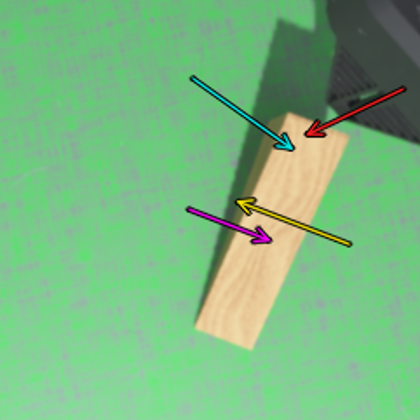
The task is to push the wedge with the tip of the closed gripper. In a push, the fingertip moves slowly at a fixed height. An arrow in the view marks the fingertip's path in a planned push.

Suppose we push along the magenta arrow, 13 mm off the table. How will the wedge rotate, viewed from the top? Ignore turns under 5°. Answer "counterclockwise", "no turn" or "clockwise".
counterclockwise
